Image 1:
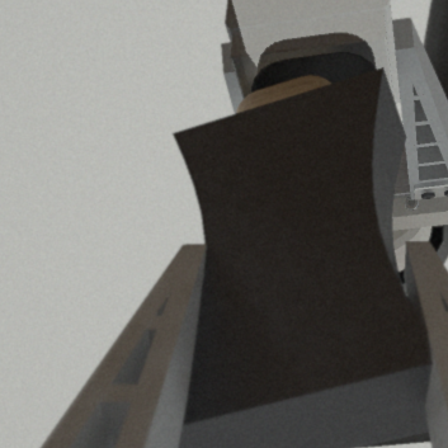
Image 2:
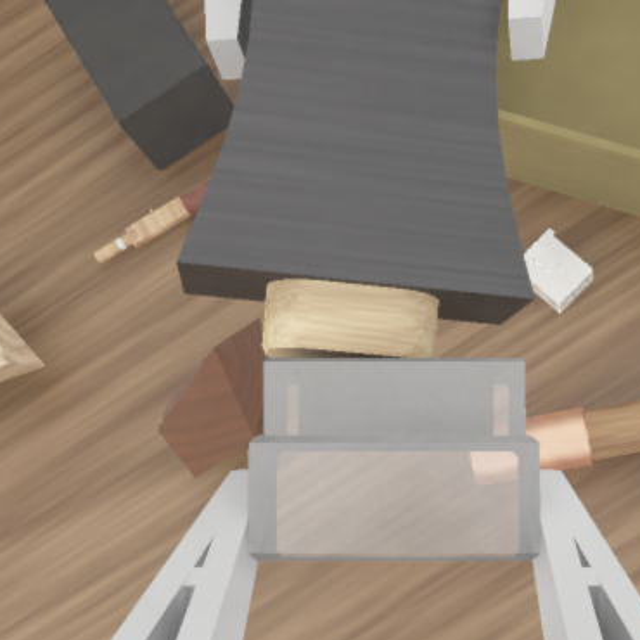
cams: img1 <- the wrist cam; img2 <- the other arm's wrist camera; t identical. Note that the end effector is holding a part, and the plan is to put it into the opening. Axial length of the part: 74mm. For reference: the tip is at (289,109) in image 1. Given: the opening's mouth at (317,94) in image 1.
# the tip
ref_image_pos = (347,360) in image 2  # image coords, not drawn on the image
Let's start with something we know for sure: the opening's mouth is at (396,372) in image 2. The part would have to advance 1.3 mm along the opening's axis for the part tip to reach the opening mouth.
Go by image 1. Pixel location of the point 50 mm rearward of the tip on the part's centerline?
(304,299)

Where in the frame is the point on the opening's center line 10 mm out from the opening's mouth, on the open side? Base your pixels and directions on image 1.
(317,126)

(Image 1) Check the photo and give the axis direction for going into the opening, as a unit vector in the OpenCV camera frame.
[-0.03, -0.76, 0.65]

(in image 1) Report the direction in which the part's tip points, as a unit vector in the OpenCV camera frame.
[-0.10, -0.75, 0.65]

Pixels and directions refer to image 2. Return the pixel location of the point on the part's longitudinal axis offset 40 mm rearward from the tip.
(369,55)

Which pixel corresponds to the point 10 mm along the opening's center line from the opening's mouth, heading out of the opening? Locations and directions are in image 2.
(396,296)

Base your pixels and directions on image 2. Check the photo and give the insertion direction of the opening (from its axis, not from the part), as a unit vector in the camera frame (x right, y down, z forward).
[0.00, 1.00, -0.06]

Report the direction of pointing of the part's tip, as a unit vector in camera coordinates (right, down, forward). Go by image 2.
[-0.07, 1.00, -0.06]

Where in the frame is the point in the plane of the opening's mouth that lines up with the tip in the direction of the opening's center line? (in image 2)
(347,370)

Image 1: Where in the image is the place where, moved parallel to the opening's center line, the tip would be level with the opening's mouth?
(289,105)

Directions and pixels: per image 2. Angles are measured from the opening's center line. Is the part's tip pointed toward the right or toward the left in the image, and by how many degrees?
Toward the left, 3.9°

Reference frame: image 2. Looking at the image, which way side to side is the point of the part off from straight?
Left

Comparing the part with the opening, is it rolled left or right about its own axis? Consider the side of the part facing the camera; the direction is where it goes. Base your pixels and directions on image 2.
Right

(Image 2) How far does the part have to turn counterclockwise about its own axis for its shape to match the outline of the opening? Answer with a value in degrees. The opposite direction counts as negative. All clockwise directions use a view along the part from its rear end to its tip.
-9.1

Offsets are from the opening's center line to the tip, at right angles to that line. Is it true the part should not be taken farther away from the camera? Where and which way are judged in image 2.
No

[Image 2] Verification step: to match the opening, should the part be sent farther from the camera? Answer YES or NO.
YES

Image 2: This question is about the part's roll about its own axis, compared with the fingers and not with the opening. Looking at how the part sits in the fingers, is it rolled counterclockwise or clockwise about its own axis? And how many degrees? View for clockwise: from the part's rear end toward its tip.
Counterclockwise, 18.0°

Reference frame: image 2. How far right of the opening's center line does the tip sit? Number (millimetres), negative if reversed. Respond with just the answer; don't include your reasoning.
-6.2

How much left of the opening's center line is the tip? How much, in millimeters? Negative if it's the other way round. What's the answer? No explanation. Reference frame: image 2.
+6.2
